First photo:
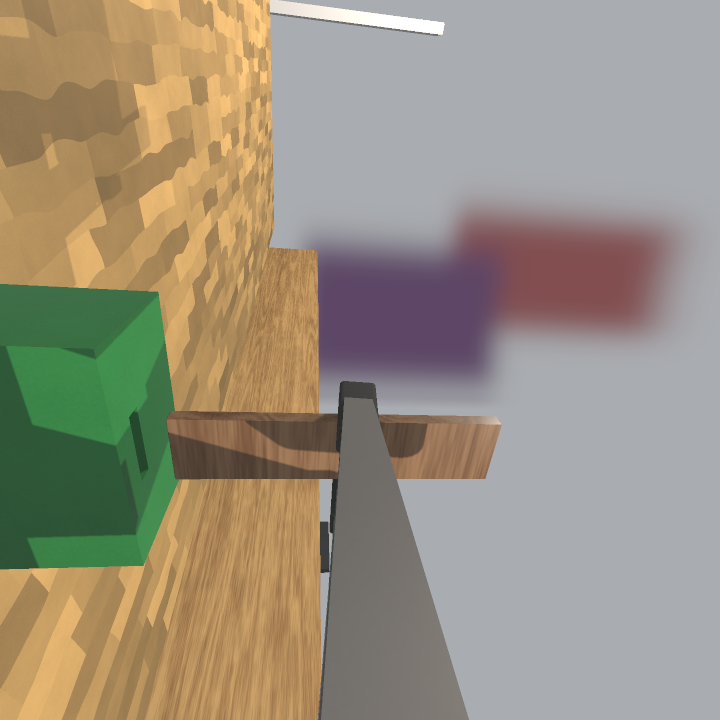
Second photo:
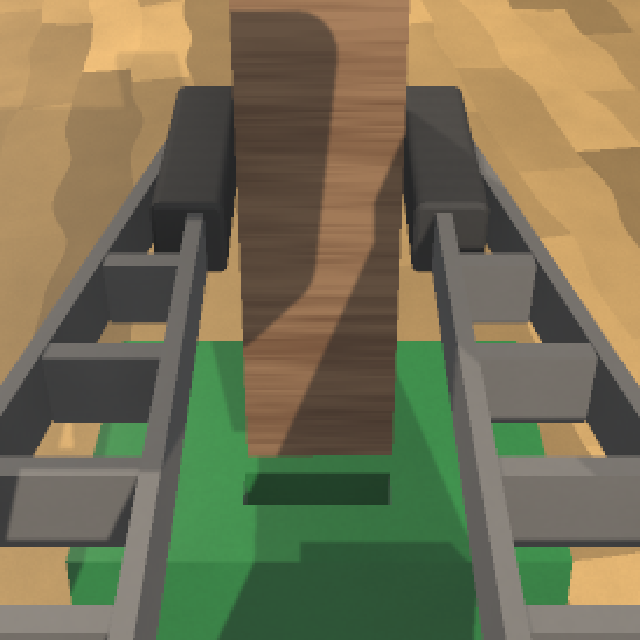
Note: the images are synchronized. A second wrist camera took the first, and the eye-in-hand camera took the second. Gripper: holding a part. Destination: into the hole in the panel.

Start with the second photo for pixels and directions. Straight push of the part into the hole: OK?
Yes. It's lined up and straight, so push it straight in.
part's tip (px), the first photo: (172, 445)
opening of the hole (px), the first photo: (139, 444)
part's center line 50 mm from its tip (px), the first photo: (351, 447)
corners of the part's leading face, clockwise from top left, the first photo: (170, 410), (179, 469), (174, 479), (165, 419)
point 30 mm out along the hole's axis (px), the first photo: (251, 445)
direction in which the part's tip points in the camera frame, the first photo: [-0.99, -0.03, -0.11]
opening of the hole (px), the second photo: (317, 488)
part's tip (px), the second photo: (319, 444)
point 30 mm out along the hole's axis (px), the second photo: (317, 331)
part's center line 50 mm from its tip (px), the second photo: (319, 152)
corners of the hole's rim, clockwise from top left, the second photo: (245, 473), (389, 473), (392, 504), (242, 504)
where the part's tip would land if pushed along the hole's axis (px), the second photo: (319, 487)
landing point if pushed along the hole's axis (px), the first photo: (139, 445)
